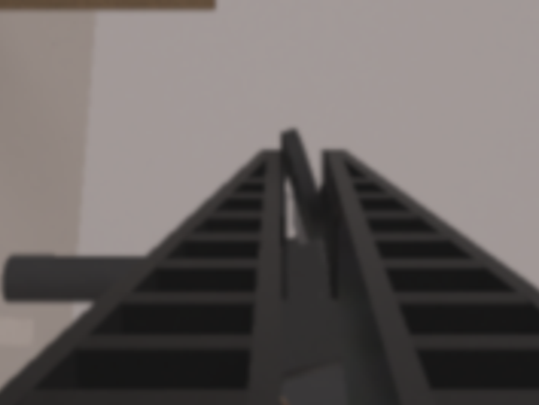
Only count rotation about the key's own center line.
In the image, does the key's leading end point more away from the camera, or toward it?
away

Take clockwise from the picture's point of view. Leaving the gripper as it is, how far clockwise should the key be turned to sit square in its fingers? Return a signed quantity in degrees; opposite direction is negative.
17

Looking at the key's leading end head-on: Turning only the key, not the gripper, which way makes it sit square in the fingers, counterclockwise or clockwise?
counterclockwise

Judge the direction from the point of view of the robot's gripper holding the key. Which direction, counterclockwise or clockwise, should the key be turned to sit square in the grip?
clockwise
